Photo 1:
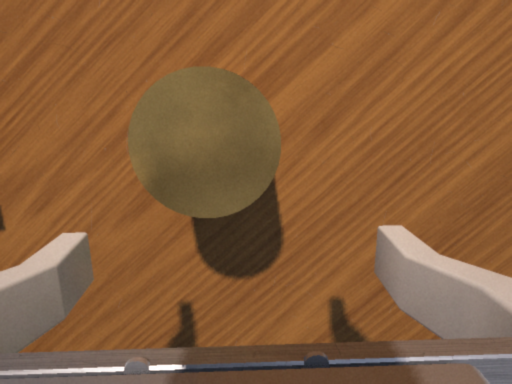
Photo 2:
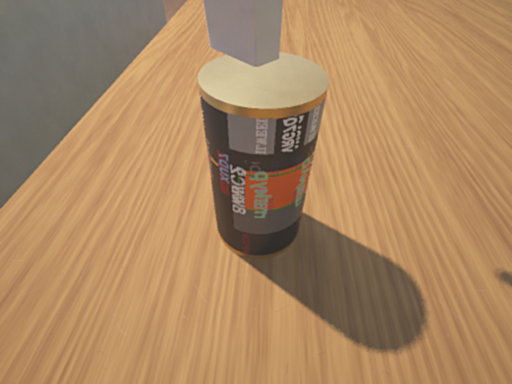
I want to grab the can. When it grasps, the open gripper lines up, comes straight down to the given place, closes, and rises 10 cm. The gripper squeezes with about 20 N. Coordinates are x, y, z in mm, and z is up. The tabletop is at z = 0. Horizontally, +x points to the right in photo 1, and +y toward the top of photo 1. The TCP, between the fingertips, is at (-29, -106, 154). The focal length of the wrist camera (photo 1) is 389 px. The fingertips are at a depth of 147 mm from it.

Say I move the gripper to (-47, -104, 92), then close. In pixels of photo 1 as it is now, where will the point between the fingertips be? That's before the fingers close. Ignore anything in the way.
(202, 200)

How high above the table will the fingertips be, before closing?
92 mm

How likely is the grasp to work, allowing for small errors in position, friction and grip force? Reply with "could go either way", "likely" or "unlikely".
unlikely

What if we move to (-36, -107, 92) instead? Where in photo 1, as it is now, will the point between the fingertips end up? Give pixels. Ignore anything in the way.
(222, 205)

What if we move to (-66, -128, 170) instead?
(127, 332)

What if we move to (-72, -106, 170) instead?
(105, 276)

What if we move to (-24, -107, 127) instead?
(246, 228)
